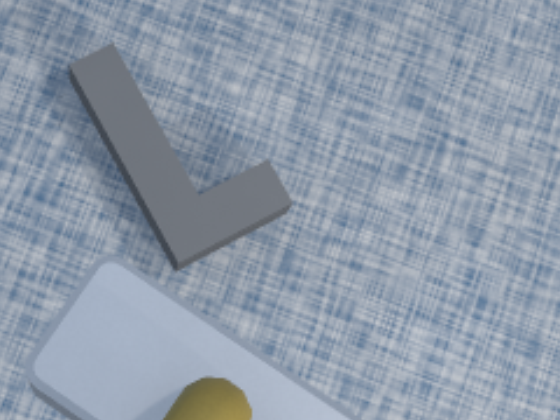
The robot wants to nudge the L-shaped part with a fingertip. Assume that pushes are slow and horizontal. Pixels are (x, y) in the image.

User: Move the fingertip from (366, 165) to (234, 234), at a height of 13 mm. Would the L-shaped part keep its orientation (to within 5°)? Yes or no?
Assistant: No
